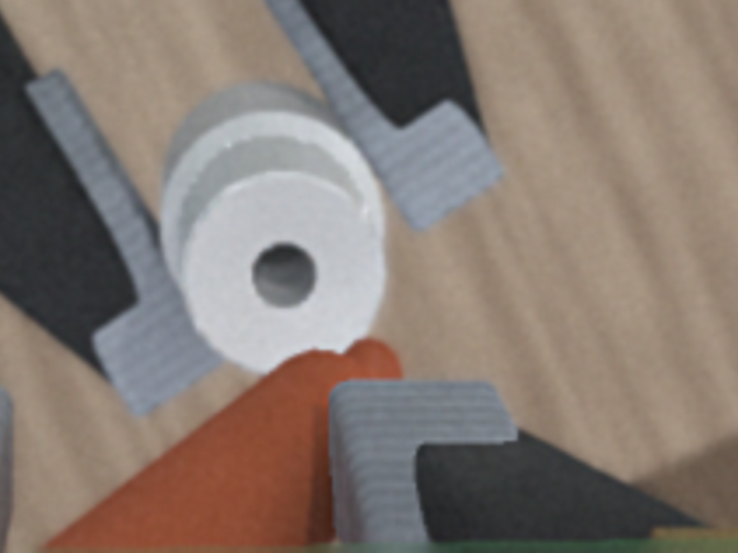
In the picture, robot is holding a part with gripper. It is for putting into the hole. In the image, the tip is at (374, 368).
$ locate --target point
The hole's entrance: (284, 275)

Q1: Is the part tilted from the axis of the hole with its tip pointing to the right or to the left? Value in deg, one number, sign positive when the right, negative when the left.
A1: +25
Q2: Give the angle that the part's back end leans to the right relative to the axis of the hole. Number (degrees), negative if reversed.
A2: -25
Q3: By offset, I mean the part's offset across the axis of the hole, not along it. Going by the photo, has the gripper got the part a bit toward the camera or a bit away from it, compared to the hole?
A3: A bit away from the camera, 4 mm.
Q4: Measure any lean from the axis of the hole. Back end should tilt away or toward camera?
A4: away
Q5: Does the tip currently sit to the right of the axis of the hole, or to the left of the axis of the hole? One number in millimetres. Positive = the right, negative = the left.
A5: +4
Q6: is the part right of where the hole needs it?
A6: yes
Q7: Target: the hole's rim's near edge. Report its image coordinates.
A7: (275, 244)
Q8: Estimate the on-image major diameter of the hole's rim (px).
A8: 65 px
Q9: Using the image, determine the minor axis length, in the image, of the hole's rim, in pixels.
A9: 64 px
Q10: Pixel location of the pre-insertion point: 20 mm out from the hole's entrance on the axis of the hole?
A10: (312, 399)
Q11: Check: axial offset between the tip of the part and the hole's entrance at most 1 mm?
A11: no
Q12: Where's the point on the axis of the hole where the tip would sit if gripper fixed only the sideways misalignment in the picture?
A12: (295, 327)
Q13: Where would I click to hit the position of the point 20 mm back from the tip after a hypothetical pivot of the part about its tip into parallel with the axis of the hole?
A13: (430, 532)
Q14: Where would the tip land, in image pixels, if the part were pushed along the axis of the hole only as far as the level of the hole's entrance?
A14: (355, 312)
